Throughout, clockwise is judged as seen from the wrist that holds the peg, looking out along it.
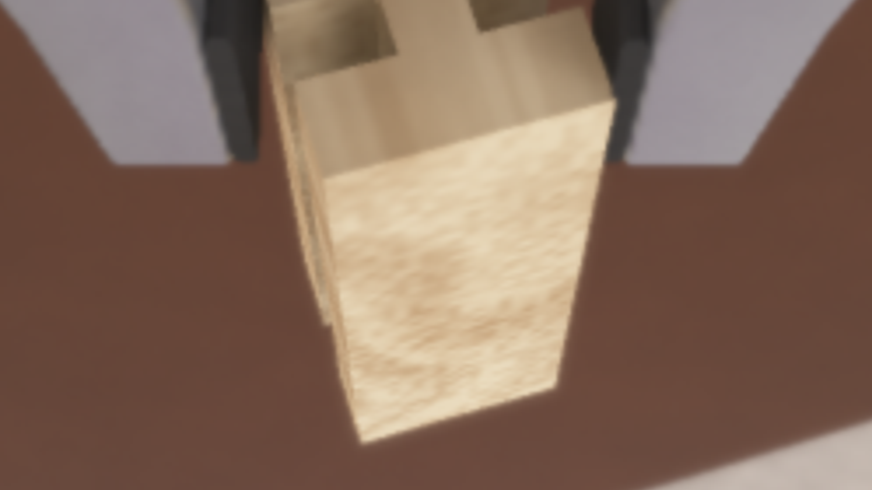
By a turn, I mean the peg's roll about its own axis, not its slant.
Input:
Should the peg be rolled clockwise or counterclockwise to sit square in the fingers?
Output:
Clockwise
